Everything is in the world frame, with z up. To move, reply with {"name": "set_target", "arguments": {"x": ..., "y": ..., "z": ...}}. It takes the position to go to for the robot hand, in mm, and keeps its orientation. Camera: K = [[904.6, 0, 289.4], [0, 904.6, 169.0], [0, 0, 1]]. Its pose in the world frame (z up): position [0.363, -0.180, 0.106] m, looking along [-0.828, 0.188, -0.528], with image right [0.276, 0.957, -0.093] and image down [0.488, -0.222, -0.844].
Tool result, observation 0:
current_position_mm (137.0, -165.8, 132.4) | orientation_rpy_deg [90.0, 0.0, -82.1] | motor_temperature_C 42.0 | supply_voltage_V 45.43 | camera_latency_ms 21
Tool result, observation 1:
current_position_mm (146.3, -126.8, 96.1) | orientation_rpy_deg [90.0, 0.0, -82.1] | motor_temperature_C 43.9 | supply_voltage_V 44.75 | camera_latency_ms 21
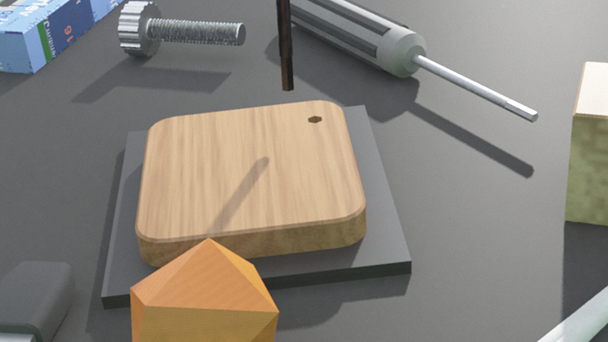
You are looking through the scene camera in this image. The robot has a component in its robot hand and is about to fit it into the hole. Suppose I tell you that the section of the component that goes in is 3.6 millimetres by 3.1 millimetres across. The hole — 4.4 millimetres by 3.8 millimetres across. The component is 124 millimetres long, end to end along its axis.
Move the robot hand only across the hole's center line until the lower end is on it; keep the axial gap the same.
{"name": "set_target", "arguments": {"x": 148.0, "y": -120.6, "z": 96.1}}

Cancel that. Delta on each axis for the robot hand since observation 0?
(9.3, 39.0, -36.3)
